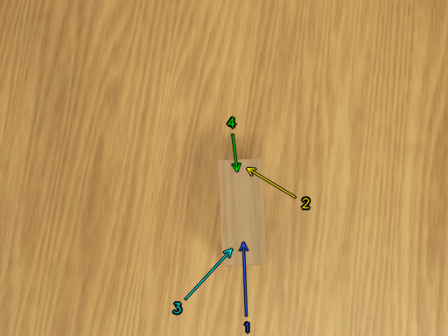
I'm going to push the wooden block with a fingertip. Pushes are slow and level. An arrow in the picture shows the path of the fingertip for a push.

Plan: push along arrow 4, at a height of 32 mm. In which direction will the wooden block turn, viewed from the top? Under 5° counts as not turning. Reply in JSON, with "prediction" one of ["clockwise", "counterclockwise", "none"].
{"prediction": "none"}
